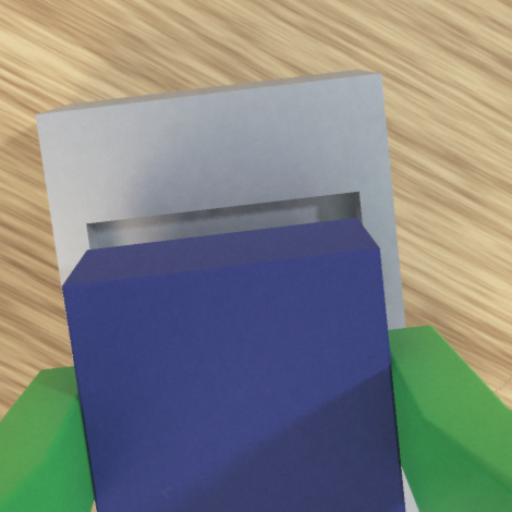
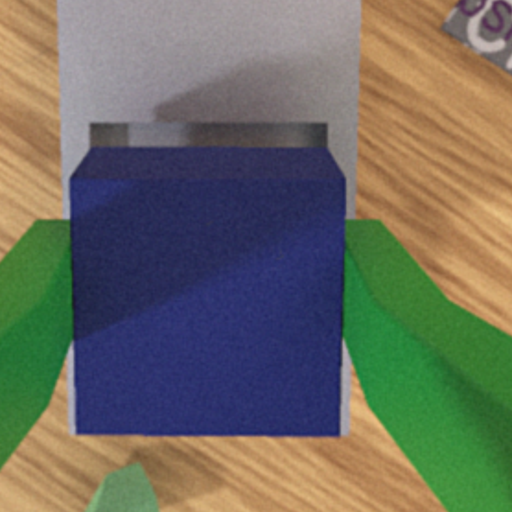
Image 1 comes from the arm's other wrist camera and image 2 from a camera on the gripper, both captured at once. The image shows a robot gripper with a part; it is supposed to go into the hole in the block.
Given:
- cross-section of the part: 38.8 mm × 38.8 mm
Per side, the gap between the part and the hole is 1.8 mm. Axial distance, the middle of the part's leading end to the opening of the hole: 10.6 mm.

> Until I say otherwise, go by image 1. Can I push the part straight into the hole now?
Yes. It's lined up and straight, so slide it straight in.
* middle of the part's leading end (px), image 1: (238, 362)
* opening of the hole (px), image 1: (238, 339)
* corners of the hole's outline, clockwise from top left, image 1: (86, 223), (359, 191), (385, 450), (123, 480)
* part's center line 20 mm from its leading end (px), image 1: (239, 417)
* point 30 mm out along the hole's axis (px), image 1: (238, 415)
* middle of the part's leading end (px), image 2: (209, 259)
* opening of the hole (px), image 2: (208, 237)
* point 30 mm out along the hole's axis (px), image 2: (208, 309)
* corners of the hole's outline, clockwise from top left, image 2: (89, 122), (328, 122), (323, 347), (94, 347)
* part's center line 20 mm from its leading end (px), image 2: (207, 310)
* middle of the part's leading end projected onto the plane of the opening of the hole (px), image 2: (209, 237)
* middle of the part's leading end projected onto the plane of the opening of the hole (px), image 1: (238, 339)
